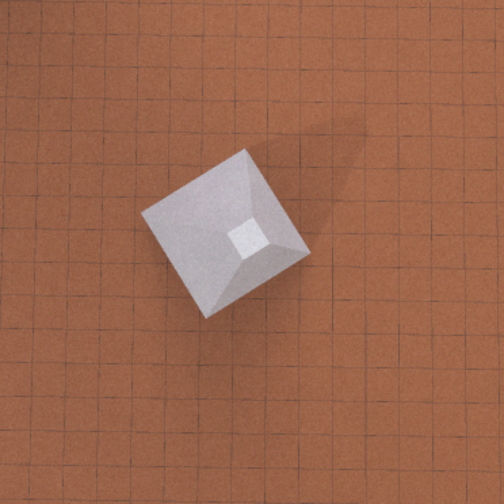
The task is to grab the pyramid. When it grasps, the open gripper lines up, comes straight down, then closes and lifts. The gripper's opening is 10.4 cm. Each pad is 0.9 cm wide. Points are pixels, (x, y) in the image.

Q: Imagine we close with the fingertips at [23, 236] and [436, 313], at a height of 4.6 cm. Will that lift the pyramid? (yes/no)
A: no
